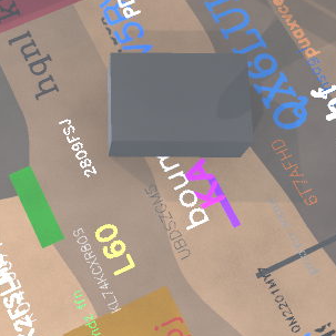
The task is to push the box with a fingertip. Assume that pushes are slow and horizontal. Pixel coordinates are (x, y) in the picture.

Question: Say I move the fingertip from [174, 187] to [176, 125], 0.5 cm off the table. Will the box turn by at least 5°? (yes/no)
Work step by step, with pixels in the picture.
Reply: In the picture, it goes mostly up.
The center of mass is at [176, 105]. Projected to the push's height, it's at [174, 110].
The push's line passes through the center of mass.
Pushing up, through the center of mass, slides it with almost no turn.
Answer: no
